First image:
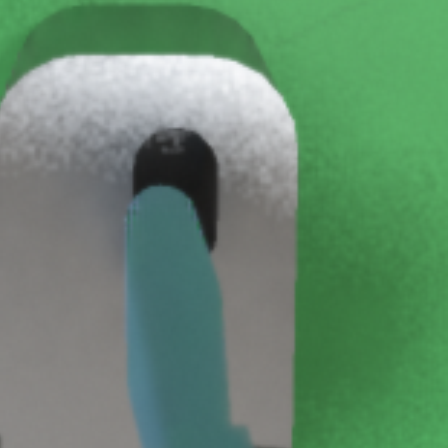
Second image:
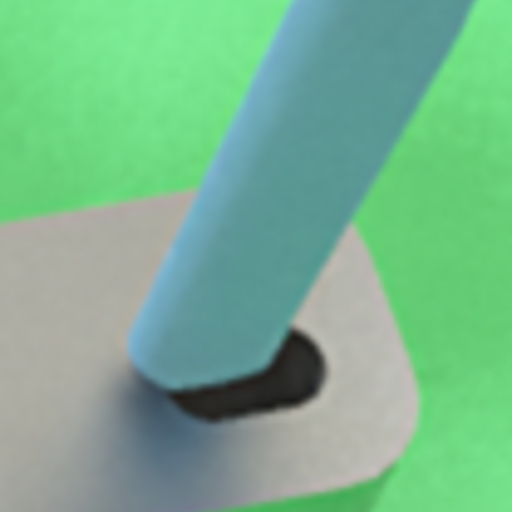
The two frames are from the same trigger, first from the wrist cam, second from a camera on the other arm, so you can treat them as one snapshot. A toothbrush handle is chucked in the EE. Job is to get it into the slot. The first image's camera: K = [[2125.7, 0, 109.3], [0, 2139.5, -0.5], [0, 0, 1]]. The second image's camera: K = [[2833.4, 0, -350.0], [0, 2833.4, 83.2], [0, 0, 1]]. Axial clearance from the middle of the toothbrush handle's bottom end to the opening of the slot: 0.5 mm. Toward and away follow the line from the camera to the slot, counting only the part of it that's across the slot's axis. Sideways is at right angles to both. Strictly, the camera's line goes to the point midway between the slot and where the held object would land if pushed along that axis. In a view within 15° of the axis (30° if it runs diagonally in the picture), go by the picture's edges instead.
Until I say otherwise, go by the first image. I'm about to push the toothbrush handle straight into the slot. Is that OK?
No. Swing the toothbrush handle's back end 5 degrees toward the bottom of the picture, pivoting on its leading end. Shift the toothbrush handle 1.5 mm to the right and 4.7 mm toward the top of the picture. Then push it straight in.
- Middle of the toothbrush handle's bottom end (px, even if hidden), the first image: (160, 247)
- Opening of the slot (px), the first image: (175, 201)
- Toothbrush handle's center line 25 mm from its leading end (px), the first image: (165, 284)
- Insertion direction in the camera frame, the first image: [0.01, -0.11, 0.99]
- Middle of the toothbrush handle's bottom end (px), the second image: (190, 364)
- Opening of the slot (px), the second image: (244, 372)
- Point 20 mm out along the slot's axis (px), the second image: (286, 265)
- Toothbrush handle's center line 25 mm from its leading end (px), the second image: (265, 224)
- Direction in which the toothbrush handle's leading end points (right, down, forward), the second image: [-0.09, 0.54, 0.84]
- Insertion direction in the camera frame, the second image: [0.01, 0.53, 0.85]
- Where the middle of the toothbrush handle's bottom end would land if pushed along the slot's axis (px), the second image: (189, 366)
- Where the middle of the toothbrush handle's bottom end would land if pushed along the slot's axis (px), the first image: (160, 246)
